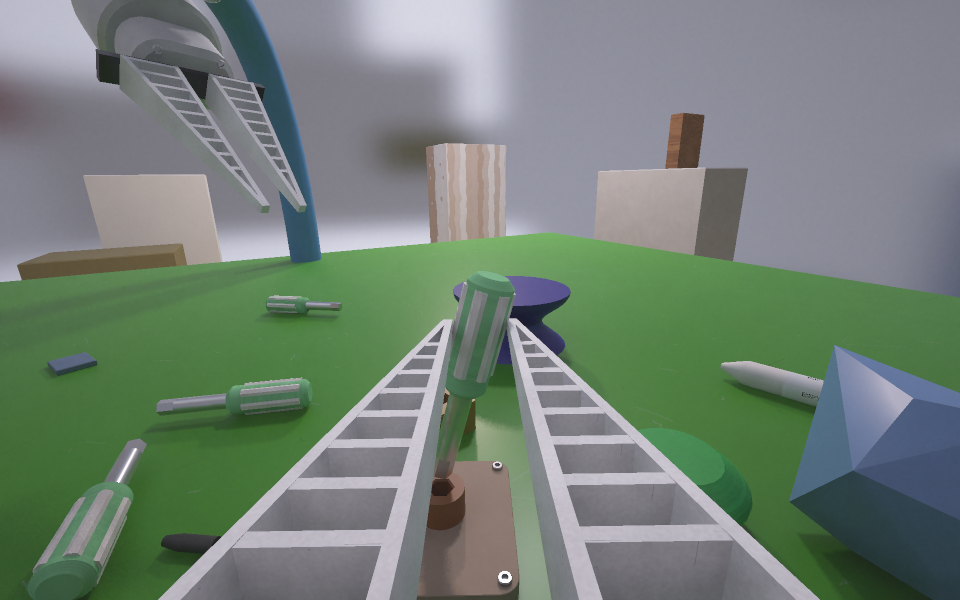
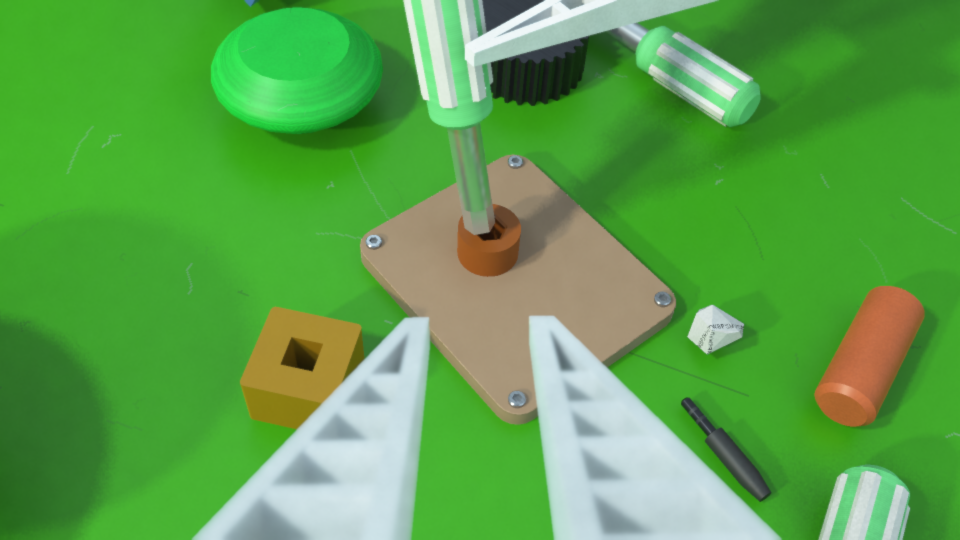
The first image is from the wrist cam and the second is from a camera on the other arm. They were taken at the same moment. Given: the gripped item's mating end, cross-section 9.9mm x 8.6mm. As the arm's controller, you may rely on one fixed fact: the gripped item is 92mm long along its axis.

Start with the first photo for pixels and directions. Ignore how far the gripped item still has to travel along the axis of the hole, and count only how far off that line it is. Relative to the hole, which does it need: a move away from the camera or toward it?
toward

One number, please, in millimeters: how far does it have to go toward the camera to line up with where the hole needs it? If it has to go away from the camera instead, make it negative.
+4.4 mm

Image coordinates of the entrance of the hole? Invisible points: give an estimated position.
(441, 487)

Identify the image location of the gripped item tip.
(440, 472)

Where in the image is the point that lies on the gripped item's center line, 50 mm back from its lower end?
(467, 372)

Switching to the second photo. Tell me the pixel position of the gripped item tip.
(480, 226)

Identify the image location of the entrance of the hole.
(489, 227)

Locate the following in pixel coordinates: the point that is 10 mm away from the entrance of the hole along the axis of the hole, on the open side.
(490, 207)

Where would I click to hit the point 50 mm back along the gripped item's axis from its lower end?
(458, 91)

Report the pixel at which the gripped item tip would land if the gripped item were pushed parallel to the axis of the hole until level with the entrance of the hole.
(479, 234)

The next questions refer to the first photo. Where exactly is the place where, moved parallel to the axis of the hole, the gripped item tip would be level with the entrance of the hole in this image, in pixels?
(441, 480)
